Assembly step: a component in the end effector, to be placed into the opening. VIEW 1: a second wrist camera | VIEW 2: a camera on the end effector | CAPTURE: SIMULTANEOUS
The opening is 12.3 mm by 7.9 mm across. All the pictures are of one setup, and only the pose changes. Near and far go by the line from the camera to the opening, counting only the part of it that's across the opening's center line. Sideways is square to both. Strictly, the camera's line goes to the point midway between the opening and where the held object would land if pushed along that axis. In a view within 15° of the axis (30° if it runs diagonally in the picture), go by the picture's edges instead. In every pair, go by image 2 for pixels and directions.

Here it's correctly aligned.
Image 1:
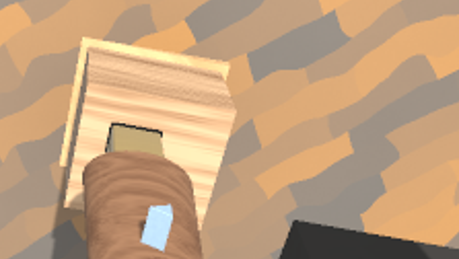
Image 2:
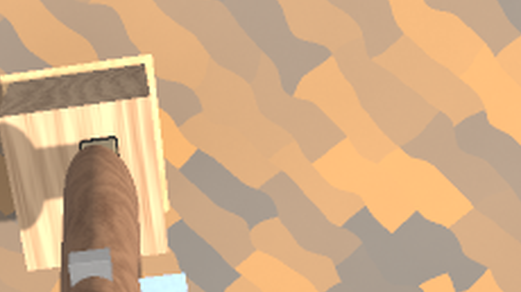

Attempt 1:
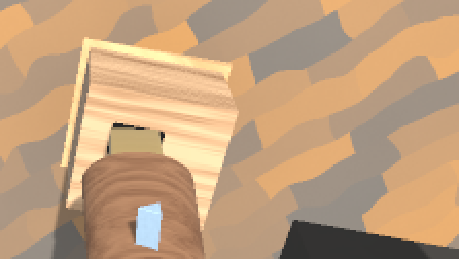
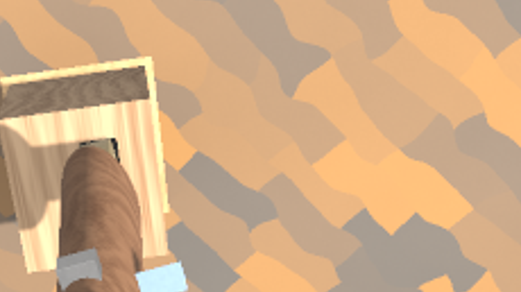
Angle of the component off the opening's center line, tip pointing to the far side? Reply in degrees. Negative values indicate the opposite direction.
0
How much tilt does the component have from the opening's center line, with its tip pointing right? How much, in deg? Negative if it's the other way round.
0
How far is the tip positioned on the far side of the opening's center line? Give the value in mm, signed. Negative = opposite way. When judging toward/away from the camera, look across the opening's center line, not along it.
-0.5

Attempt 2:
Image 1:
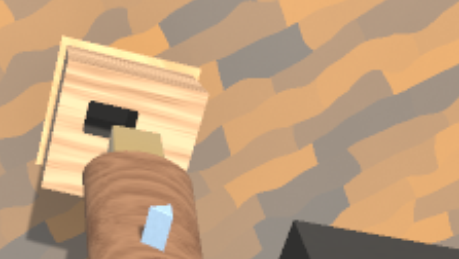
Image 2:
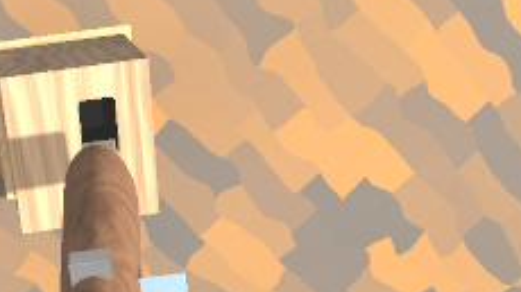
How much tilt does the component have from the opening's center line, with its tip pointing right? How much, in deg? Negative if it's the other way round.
9
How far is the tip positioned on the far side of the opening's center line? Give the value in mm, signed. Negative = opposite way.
4.4

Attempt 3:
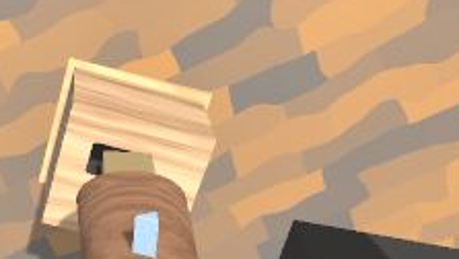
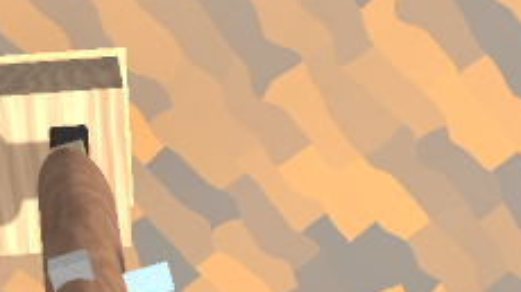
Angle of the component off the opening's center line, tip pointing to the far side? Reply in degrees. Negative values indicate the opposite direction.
0
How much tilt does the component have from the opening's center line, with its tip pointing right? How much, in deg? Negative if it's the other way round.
-2
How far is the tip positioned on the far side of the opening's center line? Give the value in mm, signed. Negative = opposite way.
2.7

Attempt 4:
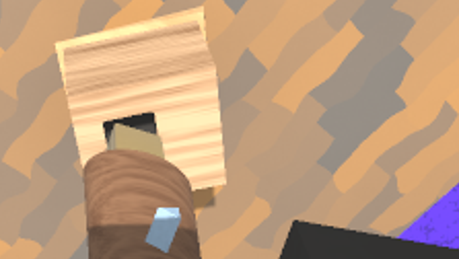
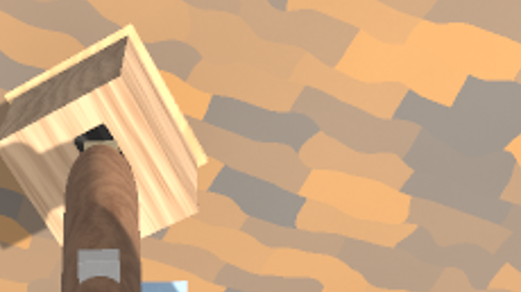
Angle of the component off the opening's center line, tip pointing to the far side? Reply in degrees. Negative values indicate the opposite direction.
6
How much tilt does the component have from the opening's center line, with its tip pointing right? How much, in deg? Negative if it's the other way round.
-4

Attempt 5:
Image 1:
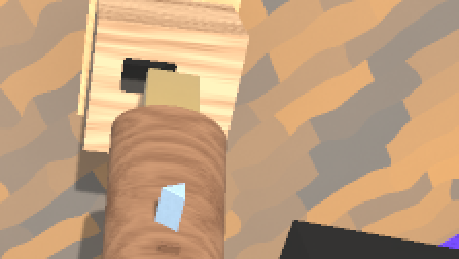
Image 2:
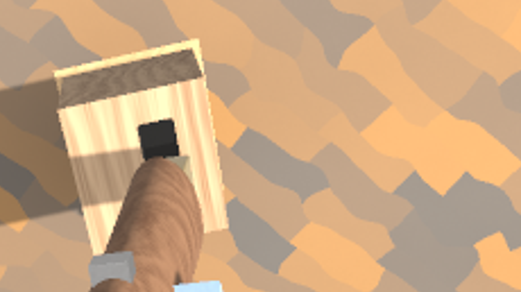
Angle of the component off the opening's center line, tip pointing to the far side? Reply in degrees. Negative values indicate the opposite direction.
4
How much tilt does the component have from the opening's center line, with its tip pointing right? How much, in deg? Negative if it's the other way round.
9
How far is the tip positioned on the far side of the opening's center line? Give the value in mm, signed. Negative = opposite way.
4.3
